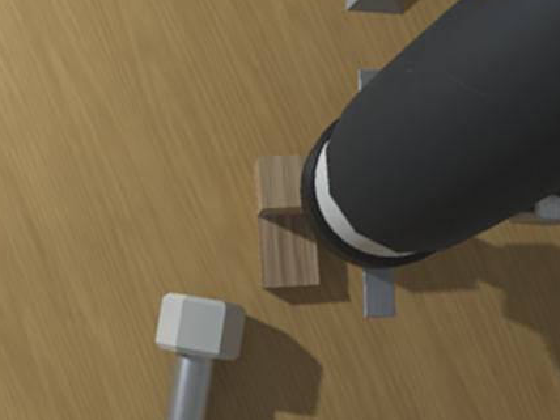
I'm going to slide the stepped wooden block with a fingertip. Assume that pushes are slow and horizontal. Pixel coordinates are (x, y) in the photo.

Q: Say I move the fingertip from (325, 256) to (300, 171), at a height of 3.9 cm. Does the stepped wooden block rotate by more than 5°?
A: Yes
